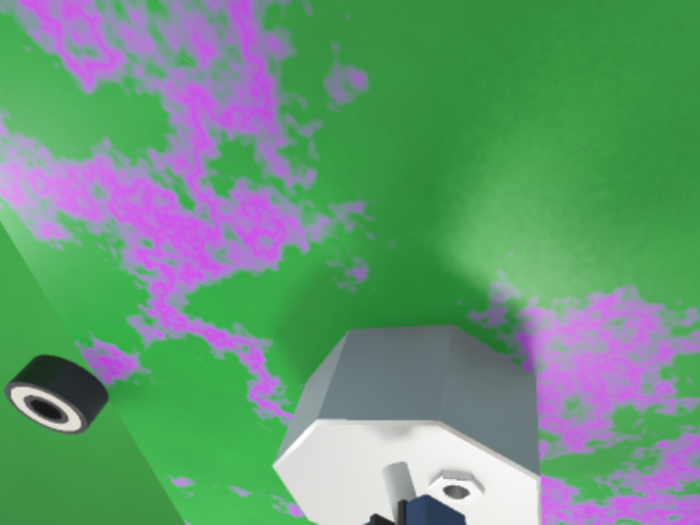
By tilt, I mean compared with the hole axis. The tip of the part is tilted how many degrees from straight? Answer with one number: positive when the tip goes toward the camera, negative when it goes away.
+15°
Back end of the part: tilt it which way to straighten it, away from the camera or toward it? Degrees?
Toward the camera, 15°
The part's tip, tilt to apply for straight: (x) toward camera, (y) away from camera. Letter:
y
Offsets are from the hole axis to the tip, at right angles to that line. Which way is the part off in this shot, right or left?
It's off to the left.
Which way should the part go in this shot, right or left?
It should go right.
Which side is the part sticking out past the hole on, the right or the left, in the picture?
left
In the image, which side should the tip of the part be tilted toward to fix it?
Right
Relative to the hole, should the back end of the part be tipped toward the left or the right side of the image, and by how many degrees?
Toward the left side, 25 degrees
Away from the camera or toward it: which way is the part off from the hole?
toward
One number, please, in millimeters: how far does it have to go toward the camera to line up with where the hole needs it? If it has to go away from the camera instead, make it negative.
-17.3 mm
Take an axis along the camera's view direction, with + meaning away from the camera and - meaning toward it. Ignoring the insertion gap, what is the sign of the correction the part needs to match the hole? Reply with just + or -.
+
